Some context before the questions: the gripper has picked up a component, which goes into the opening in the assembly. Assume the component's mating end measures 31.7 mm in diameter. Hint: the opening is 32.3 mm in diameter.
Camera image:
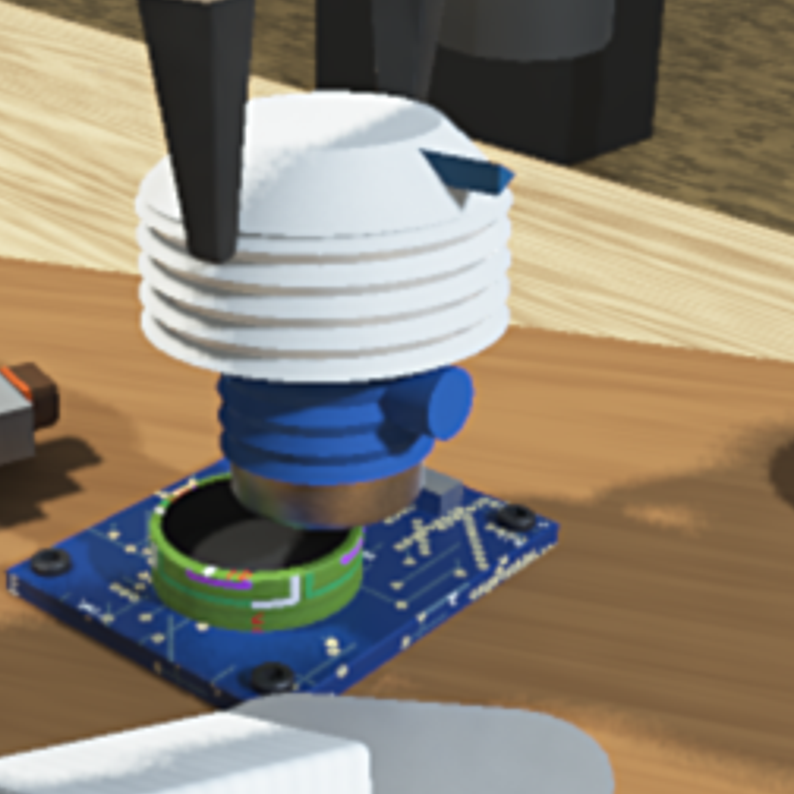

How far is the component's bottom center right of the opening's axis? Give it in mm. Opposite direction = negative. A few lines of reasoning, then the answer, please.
Bottom at [327, 487], opening at [256, 521]
Gap along the axis ≈ 6.8 mm
Pushed straight in, it lands at [326, 523]
Its miss has a component of 70.4 px right
Scale that way ≈ 6.0 px/mm
Offset = 70.4 / 6.0 = 11.7 mm
Answer: 11.7
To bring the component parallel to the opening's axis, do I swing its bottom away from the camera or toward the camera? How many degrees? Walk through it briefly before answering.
If it were straight, the component would be seen about 61° from end-on
It's seen about 64° from end-on
Its back end leans 64 - 61 = 3° away from the camera, so its bottom points toward the camera
Answer: 3 degrees away
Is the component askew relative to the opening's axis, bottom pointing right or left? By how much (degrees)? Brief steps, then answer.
Bottom at [327, 487]
50 mm back along its center line: [322, 194]
If it were straight, that would be at [330, 200]
The difference has a component of 6.9 px left
At about 6.52 px/mm, that's 6.9 / 6.52 = 1.1 mm
Its back end leans asin(1.1 / 50) = 1° that way, so its bottom points right
Answer: 1 degree right
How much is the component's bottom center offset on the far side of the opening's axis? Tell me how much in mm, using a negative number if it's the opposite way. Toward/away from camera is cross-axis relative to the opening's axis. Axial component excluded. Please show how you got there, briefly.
Bottom at [327, 487], opening at [256, 521]
Gap along the axis ≈ 6.8 mm
Pushed straight in, it lands at [326, 523]
Its miss has a component of 2.1 px toward the camera
Scale that way ≈ 3.04 px/mm
Offset = 2.1 / 3.04 = 0.7 mm
Answer: -0.7
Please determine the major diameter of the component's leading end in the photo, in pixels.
182
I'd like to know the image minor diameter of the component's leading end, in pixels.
79
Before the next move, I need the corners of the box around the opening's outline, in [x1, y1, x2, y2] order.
[160, 474, 352, 572]
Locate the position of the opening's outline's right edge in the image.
[352, 521]
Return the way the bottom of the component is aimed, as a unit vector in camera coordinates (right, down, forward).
[0.02, 0.93, 0.36]
